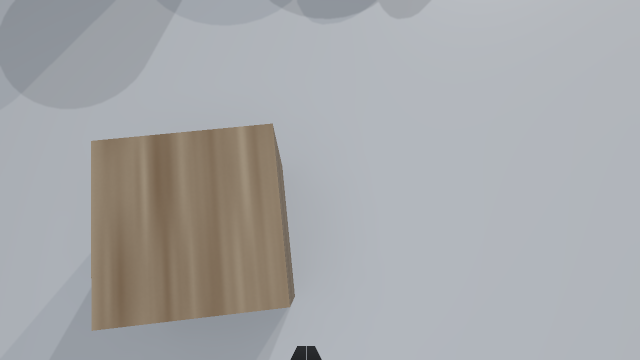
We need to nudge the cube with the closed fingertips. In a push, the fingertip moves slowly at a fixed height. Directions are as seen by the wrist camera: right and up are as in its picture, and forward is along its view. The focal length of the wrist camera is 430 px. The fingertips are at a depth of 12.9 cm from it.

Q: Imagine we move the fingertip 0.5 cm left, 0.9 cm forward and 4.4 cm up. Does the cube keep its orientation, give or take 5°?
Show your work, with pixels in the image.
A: The push goes from (306, 354) to (291, 206).
In the image, it goes mostly up.
The center of mass is at (208, 230). Projected to the push's height, it's at (198, 226).
The push's line passes right of the center of mass.
Pushing up, right of the center of mass, turns it counterclockwise.
Answer: No
